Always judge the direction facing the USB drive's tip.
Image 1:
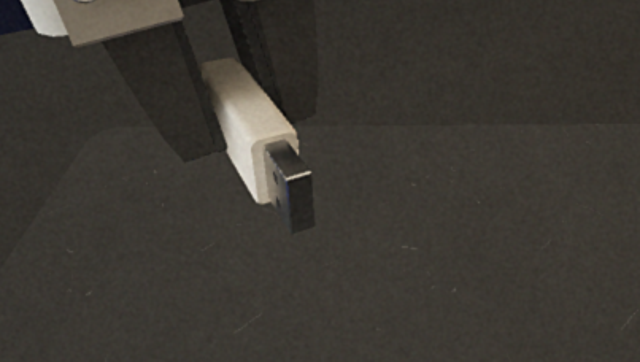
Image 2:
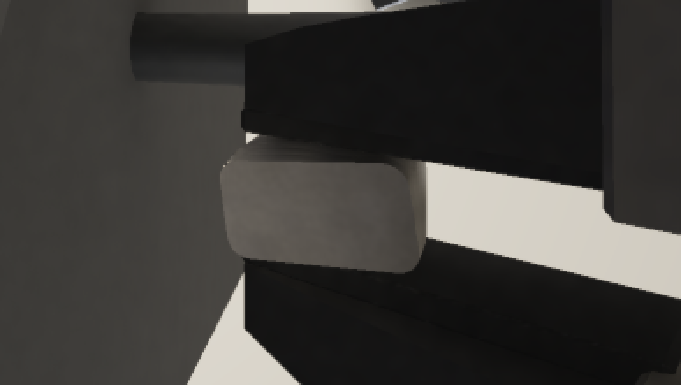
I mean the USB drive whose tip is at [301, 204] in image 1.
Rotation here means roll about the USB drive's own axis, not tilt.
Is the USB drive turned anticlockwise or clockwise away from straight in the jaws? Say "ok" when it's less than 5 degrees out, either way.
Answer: Clockwise
